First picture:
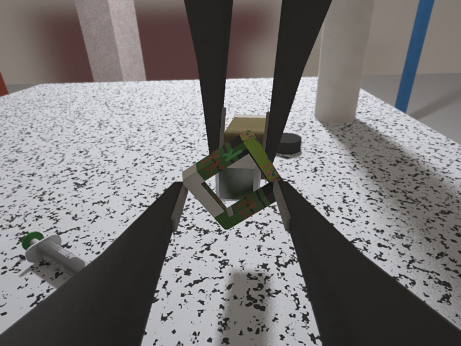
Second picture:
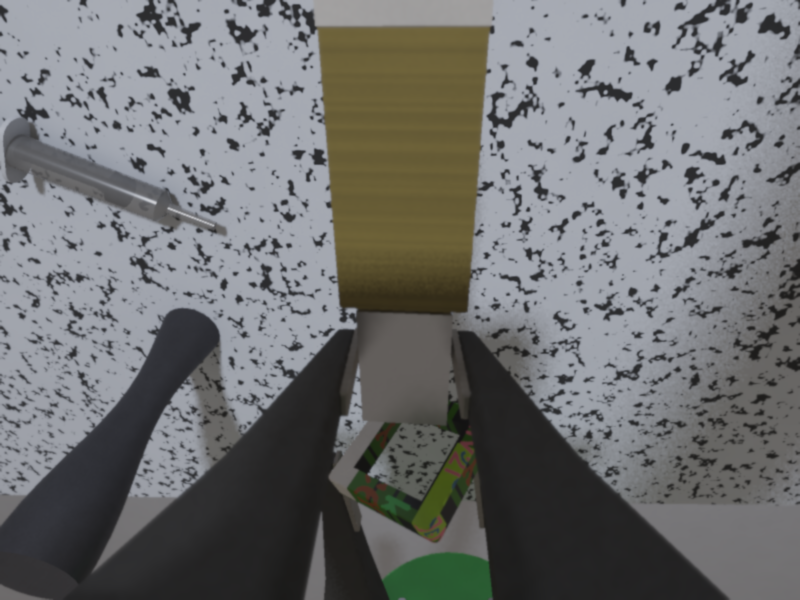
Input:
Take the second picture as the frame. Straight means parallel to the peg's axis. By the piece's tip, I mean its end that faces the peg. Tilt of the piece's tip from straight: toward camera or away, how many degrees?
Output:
Toward, 8°

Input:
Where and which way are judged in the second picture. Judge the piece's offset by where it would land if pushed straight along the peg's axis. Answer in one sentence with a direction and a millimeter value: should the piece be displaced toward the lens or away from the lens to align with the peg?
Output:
It should be displaced 6.6 mm away from the lens.

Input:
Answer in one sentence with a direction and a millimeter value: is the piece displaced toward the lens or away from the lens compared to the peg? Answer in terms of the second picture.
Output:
It is displaced 6.6 mm toward the lens.

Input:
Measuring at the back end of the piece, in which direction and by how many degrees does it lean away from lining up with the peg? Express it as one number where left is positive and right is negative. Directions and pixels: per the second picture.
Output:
-19°
